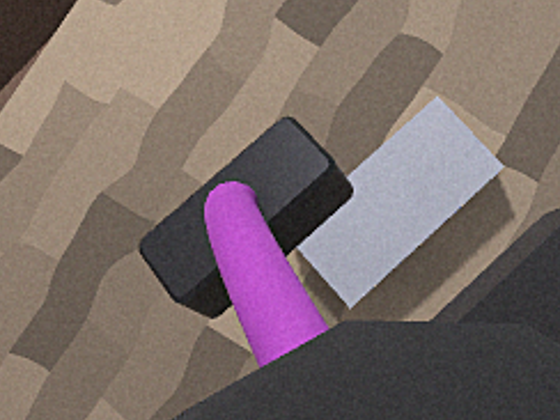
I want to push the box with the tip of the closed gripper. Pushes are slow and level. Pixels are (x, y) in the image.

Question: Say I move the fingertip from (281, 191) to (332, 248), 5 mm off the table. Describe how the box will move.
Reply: It slides, and turns counterclockwise by about 20° (seen from above).
